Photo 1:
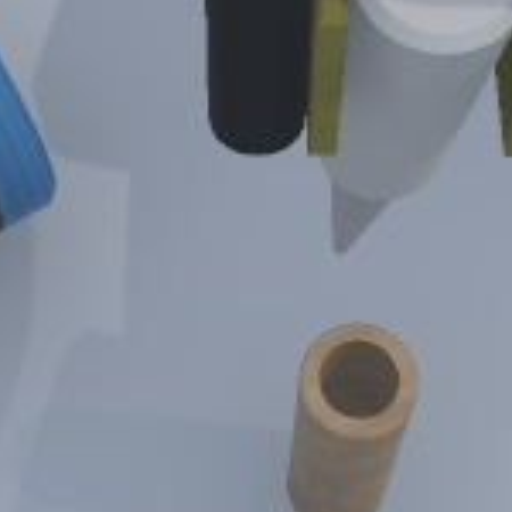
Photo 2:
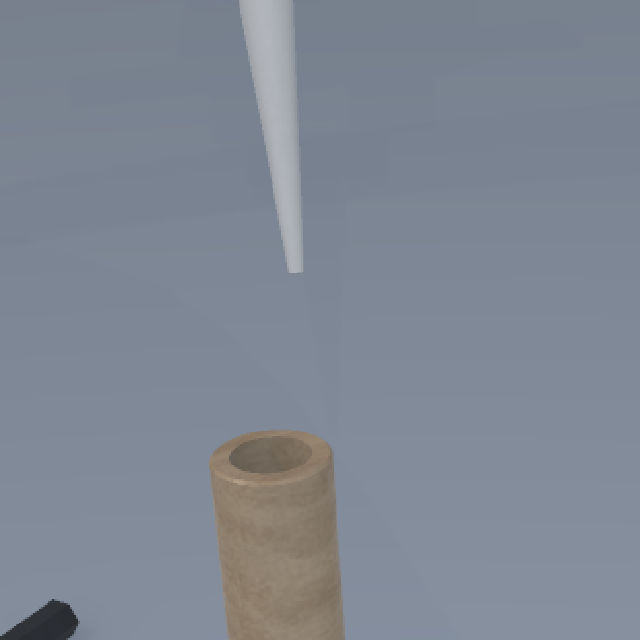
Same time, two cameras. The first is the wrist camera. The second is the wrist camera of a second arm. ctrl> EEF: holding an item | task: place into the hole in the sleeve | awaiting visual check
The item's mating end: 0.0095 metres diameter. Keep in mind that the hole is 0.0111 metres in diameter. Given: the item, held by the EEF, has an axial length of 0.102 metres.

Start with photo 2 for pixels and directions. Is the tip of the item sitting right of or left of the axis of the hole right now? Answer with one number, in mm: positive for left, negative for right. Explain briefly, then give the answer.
Bottom at [296, 271], hole at [270, 454]
Gap along the axis ≈ 27.8 mm
Pushed straight in, it lands at [311, 476]
Its miss has a component of 39.3 px right
Scale that way ≈ 7.69 px/mm
Offset = 39.3 / 7.69 = 5.1 mm
=> -5.1

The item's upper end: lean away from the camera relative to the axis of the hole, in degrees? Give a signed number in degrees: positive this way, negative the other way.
+11

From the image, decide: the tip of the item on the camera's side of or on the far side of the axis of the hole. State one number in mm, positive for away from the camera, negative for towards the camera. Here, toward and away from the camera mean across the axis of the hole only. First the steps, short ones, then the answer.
Photo 2: bottom at [296, 271], hole at [270, 454]
Photo 1: bottom at [340, 247], hole at [359, 379]
Let g be the gap along the axis, d the offset away from photo 2's camera, and s the offset to the right in photo 2
s ≈ 5.1 mm
In photo 2 it looks 21.7 mm out along the axis: 0.9 g + 0.44 d - 0.01 s = 21.7
In photo 1 it looks 15.1 mm out along the axis: 0.31 g - 0.95 d - 0.1 s = 15.1
Solving: g = 27.8 mm, d = -7.4 mm
=> -7.4

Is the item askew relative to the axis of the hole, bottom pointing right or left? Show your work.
Bottom at [296, 271]
20 mm back along its center line: [277, 102]
If it were straight, that would be at [283, 107]
The difference has a component of 5.6 px left
At about 8.58 px/mm, that's 5.6 / 8.58 = 0.7 mm
Its upper end leans asin(0.7 / 20) = 2° that way, so its bottom points right
=> right
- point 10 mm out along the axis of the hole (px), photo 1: [364, 355]
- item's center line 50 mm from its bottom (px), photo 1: [375, 150]
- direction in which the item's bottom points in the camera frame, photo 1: [-0.01, 0.31, 0.95]
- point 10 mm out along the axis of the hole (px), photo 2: [264, 385]
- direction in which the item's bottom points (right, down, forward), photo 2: [0.11, 0.95, 0.31]
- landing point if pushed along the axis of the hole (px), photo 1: [328, 322]

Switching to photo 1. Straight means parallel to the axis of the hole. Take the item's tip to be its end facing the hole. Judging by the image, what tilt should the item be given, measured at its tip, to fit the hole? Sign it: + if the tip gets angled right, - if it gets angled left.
3°

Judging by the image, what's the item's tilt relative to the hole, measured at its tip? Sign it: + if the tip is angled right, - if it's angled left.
-3°
